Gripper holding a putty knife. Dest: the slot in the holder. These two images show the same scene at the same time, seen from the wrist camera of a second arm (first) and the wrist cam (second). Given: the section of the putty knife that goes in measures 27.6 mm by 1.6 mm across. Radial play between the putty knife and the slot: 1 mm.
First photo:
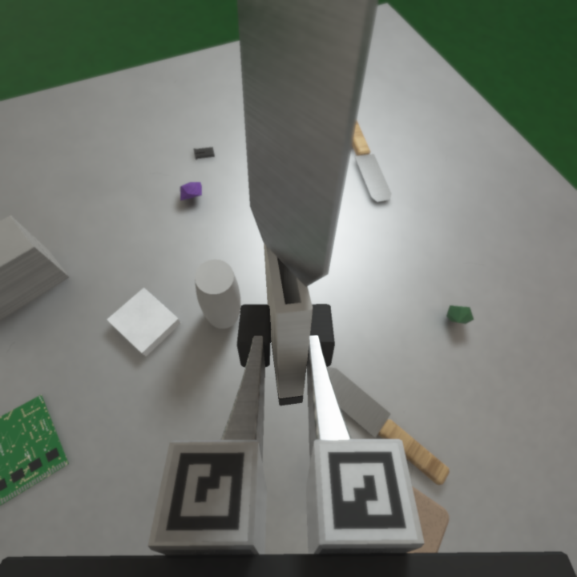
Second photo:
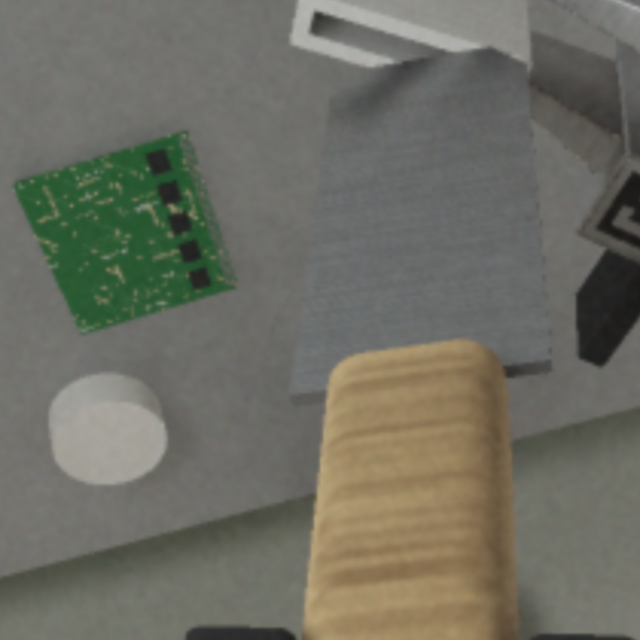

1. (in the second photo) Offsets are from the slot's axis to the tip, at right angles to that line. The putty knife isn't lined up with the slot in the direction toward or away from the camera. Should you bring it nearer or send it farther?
Nearer
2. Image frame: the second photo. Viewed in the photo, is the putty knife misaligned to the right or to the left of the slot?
Right
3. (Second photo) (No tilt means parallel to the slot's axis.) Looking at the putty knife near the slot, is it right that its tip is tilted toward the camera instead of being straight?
No
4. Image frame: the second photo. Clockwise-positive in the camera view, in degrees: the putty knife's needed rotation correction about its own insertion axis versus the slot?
27.4°
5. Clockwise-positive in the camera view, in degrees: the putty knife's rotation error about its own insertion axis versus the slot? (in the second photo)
-27.4°
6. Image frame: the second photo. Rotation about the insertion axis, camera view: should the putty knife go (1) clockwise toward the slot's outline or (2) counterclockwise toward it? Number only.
1
